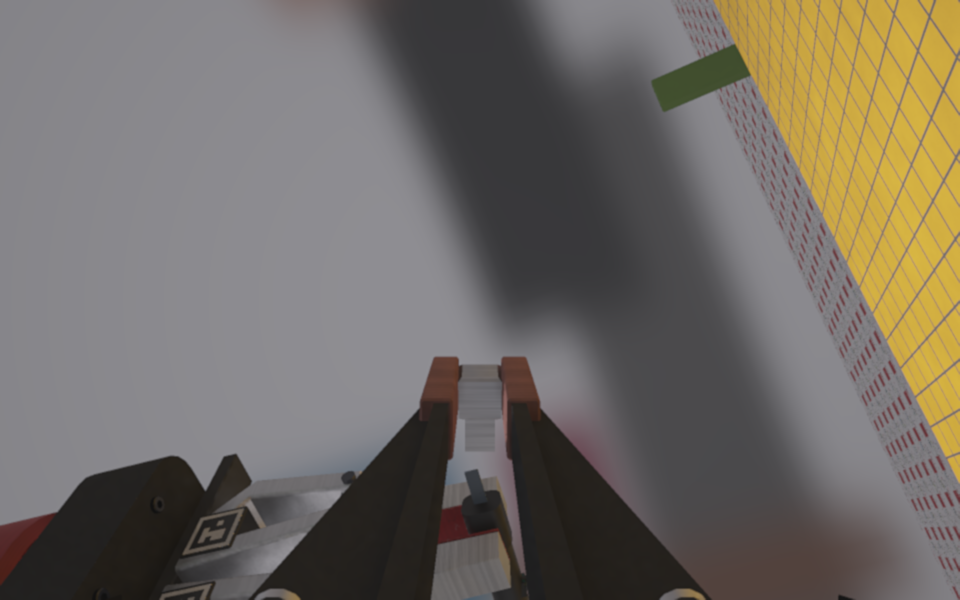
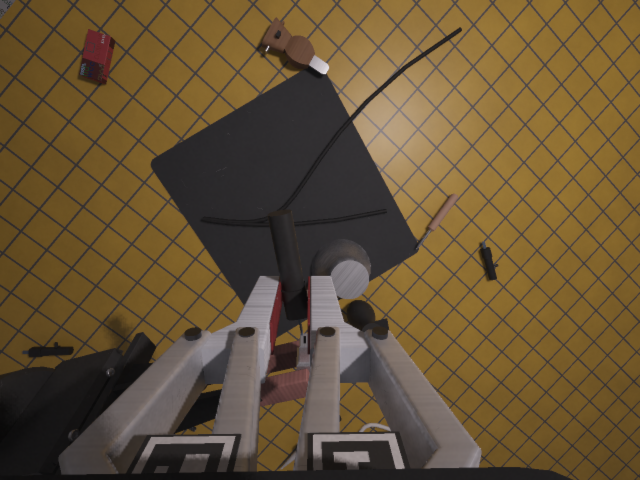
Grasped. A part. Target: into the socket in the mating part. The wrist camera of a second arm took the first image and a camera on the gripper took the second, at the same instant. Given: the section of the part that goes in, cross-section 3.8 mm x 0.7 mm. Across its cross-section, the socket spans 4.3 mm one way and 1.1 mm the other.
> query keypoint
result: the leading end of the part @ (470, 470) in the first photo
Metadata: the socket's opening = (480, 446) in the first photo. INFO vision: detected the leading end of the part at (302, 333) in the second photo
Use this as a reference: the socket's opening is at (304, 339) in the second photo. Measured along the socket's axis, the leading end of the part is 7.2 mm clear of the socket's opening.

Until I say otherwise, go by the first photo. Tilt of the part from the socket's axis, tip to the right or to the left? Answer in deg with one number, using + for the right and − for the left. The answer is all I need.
-15
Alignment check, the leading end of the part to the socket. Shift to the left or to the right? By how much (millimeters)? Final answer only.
2.4 mm right
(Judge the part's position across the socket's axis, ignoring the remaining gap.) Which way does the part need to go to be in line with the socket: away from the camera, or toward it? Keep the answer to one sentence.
It needs to go away from the camera.
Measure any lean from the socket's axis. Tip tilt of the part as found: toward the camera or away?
As found, the tip is tilted 10° away from the camera.
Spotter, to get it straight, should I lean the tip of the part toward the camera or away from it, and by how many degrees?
Toward the camera, 10°
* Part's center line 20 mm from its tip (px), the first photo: (490, 532)
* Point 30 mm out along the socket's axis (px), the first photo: (480, 530)
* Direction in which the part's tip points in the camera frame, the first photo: [-0.27, -0.92, -0.28]
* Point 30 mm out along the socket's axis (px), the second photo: (304, 290)
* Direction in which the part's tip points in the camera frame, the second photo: [0.14, 0.94, 0.30]
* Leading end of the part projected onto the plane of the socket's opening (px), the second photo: (302, 344)
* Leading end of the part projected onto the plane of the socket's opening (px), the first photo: (470, 449)
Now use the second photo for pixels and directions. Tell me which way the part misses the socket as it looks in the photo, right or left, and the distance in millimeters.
Left, 1.2 millimeters
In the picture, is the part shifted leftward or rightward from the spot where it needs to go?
It's shifted leftward.
